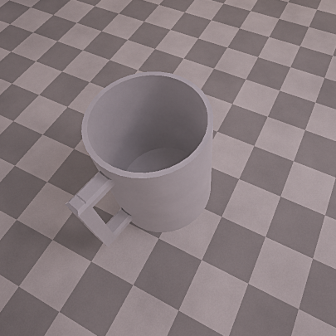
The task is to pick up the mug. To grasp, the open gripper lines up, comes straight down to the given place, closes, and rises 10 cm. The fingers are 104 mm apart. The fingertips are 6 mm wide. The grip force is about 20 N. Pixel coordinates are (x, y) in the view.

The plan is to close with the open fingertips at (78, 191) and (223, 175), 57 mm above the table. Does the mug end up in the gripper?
Yes.
